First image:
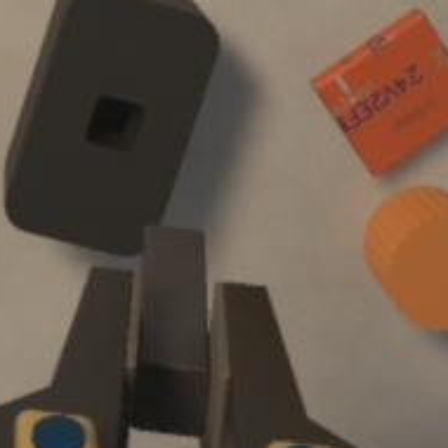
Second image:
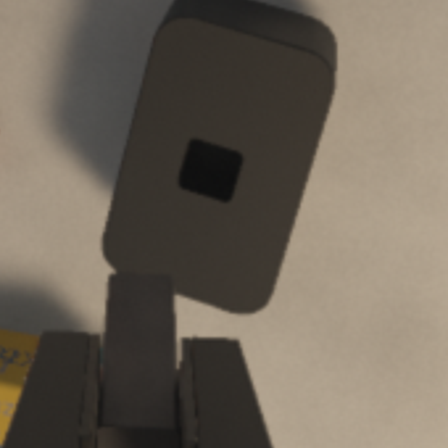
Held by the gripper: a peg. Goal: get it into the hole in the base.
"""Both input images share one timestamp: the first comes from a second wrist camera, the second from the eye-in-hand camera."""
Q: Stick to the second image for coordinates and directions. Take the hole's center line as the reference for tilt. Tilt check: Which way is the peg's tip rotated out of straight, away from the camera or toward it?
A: The tip is rotated 5° away from the camera.
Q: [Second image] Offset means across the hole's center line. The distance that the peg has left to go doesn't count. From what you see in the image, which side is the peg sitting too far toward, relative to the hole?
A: The left
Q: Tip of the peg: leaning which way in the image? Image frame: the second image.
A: Left
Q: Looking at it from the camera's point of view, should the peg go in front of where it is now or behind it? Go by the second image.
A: behind
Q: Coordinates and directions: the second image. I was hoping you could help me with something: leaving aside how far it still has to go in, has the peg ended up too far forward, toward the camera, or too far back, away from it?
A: forward
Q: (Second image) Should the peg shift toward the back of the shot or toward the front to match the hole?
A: Toward the back
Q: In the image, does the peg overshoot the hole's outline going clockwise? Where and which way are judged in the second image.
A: No.
